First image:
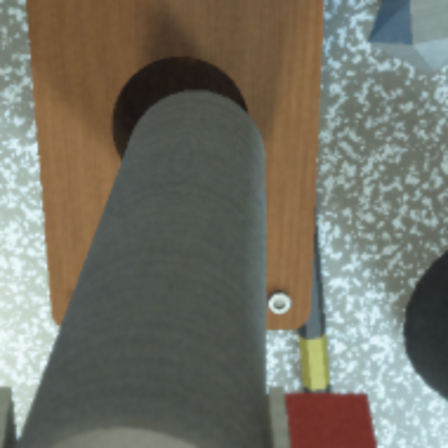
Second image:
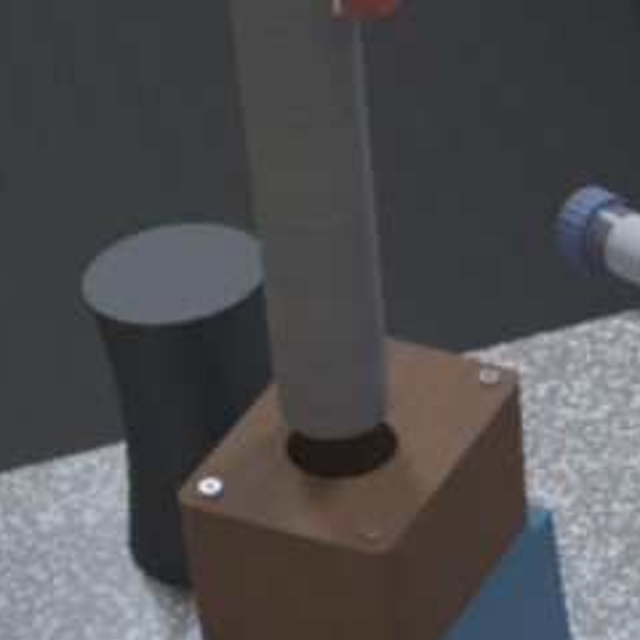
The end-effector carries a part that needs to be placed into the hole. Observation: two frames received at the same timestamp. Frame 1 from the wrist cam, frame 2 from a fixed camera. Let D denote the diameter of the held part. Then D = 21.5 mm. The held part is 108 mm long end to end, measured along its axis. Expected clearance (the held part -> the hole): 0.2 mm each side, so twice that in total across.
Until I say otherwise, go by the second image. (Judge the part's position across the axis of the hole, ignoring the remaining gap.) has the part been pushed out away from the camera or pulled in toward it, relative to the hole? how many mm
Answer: pushed out away from the camera, 4.1 mm
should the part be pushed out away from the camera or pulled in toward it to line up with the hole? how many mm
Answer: pulled in toward the camera, 4.1 mm
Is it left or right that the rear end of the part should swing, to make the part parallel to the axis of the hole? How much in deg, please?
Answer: 1 deg left
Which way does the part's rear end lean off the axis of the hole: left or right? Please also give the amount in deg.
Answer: 1 deg right
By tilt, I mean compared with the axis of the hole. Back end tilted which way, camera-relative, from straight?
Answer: Toward the camera.
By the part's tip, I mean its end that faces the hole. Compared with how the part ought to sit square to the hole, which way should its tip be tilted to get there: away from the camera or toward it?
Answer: Toward it
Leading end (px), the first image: [196, 161]
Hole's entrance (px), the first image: [180, 127]
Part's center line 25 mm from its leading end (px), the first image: [187, 211]
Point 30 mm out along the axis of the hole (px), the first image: [175, 190]
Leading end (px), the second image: [334, 403]
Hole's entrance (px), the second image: [342, 444]
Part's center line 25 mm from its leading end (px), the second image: [324, 299]
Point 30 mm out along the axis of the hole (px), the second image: [327, 317]
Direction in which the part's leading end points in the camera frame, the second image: [-0.06, 0.69, 0.72]
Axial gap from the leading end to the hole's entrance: 7.1 mm
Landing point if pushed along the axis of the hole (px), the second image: [337, 432]
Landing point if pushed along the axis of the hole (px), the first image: [196, 147]
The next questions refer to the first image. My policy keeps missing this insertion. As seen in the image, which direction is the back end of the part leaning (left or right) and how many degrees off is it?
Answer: Left, 2 degrees
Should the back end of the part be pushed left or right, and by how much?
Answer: Right, 2°
